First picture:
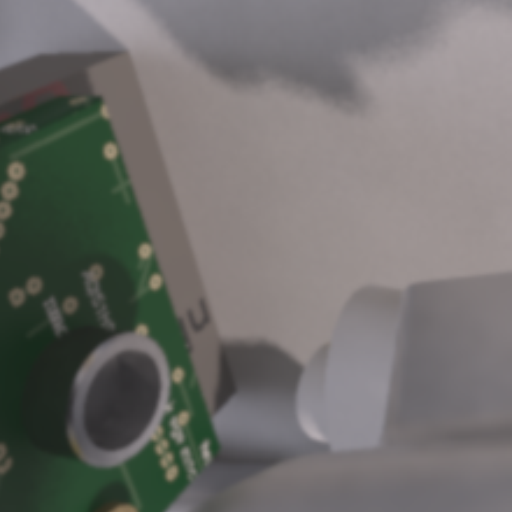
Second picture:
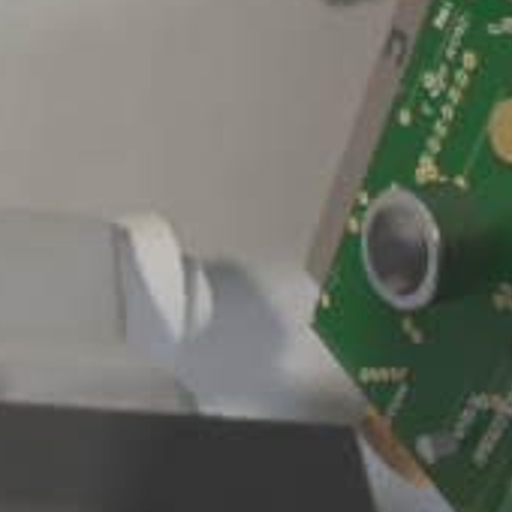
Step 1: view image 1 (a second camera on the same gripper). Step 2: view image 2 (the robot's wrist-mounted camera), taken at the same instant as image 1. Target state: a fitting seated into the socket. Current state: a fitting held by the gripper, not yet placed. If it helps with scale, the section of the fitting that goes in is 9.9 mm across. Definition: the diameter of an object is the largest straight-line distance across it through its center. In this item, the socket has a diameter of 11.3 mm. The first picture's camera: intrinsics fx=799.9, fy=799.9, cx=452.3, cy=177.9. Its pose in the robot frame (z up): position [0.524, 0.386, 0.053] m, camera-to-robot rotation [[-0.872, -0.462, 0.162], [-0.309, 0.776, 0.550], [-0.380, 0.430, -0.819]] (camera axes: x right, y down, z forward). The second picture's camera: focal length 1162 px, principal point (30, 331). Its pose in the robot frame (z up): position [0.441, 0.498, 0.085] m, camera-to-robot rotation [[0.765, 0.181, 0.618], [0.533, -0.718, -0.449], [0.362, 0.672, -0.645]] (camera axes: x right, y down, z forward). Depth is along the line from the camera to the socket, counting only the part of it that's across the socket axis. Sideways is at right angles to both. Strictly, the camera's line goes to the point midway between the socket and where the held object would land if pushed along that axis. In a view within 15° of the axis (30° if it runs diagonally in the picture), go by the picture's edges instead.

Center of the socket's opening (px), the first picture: (124, 399)
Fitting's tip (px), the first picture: (326, 387)
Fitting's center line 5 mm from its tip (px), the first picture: (367, 398)
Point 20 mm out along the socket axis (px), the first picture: (270, 428)
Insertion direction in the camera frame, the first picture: [-0.91, -0.04, 0.40]
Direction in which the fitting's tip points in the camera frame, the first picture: [-0.87, -0.08, 0.48]
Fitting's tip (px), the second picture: (188, 293)
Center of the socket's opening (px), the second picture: (396, 250)
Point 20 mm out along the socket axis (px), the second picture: (252, 277)
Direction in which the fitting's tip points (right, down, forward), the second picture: [0.89, -0.24, 0.39]
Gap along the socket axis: 25.8 mm
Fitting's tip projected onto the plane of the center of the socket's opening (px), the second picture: (372, 257)
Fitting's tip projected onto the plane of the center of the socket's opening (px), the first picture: (133, 354)
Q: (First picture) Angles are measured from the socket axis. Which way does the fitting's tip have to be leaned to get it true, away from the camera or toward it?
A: Toward
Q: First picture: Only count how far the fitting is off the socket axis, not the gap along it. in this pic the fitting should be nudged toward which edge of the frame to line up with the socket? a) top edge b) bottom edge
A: b
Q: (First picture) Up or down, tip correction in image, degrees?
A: Down 4°
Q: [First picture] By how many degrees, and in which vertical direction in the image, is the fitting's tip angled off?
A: 4° up
